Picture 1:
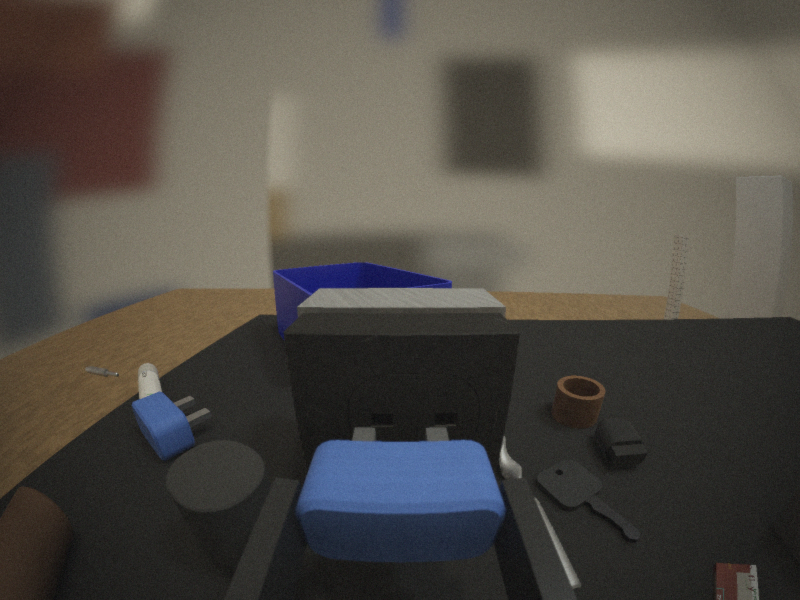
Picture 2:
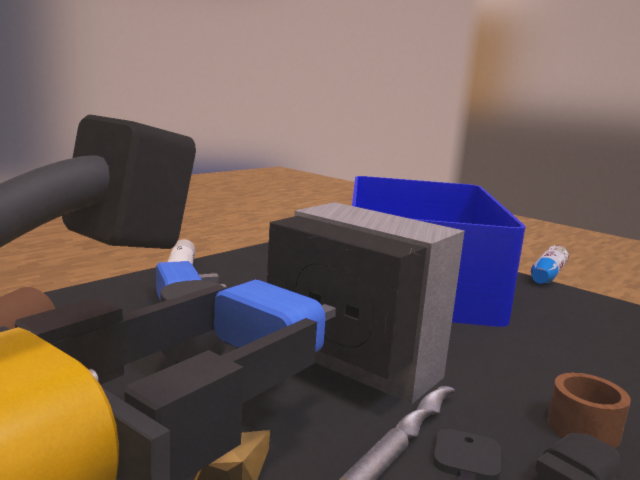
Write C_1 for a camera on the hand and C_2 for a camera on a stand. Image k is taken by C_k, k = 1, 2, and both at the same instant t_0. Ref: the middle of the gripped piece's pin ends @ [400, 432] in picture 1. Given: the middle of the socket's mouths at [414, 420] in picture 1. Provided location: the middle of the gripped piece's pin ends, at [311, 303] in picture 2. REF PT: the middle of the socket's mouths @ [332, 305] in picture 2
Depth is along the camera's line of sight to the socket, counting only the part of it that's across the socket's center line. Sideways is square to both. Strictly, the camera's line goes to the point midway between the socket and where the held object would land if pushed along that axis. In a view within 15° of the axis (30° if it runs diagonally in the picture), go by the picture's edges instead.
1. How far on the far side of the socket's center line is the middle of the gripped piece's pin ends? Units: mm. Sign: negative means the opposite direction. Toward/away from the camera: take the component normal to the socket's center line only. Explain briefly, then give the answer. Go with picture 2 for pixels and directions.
Picture 2: leading end at [311, 303], socket at [332, 305]
Picture 1: leading end at [400, 432], socket at [414, 420]
Let g be the gap along the axis, d the offset away from picture 2's camera, and s the offset downward in picture 2
s ≈ -4.8 mm
In picture 2 it looks 8.4 mm out along the axis: 0.65 g + 0.76 d + 0.01 s = 8.4
In picture 1 it looks -4.5 mm across the axis (right is positive): -0.86 d + 0.51 s = -4.5
Solving: g = 10.2 mm, d = 2.4 mm
So: 2.4
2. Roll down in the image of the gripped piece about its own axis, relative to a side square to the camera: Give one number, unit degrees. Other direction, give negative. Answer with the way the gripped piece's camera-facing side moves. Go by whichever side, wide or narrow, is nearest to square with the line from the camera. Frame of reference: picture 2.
34
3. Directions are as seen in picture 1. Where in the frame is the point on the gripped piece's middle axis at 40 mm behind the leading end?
[400, 537]
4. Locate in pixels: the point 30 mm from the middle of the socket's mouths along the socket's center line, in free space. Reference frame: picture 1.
[418, 482]
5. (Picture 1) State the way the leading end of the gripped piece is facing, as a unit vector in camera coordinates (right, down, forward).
[0.00, -0.24, 0.97]
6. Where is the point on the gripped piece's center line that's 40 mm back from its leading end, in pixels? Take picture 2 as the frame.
[250, 328]
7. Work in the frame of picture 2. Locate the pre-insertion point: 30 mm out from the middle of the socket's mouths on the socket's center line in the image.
[291, 323]
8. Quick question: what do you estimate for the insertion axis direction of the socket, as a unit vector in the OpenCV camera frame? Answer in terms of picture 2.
[0.61, -0.17, 0.78]
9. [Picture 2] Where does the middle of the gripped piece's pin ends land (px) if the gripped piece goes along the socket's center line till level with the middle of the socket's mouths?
[324, 297]
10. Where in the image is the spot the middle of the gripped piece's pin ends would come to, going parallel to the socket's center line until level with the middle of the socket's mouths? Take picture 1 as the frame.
[400, 414]
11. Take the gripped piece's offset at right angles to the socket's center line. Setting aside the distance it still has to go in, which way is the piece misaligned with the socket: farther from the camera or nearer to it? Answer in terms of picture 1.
Nearer
